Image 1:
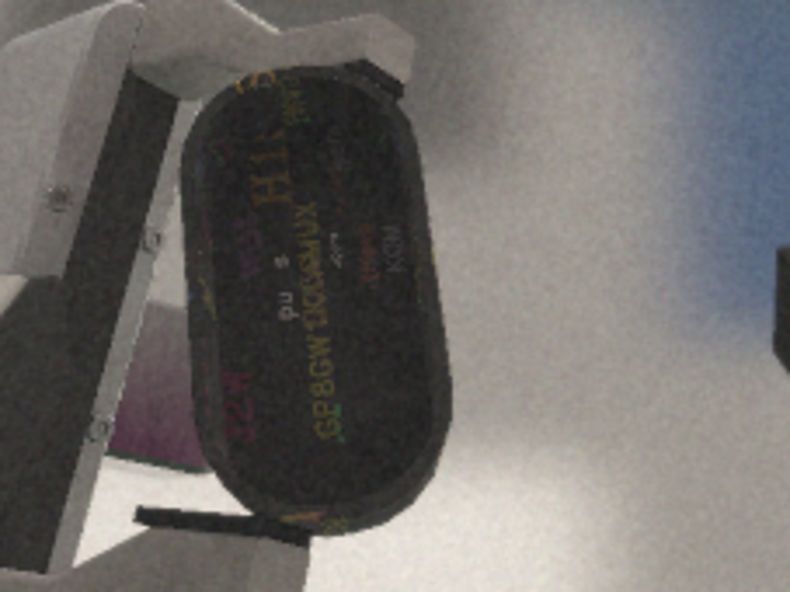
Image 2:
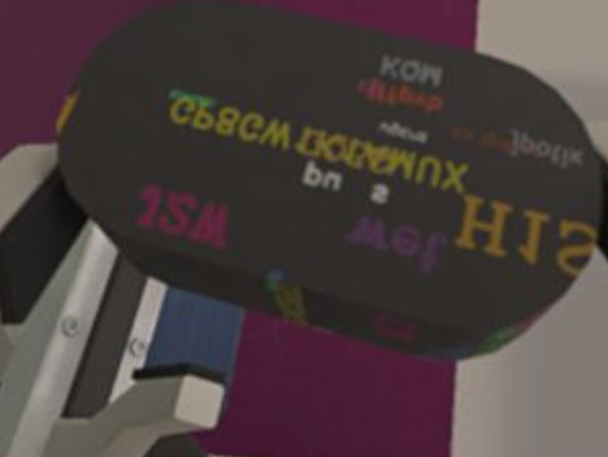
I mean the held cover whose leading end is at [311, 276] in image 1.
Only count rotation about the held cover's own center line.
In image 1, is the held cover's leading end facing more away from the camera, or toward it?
toward
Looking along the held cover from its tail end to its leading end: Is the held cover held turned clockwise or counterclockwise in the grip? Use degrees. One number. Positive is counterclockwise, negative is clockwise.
-18
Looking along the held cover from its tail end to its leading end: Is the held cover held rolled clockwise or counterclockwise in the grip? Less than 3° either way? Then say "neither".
clockwise
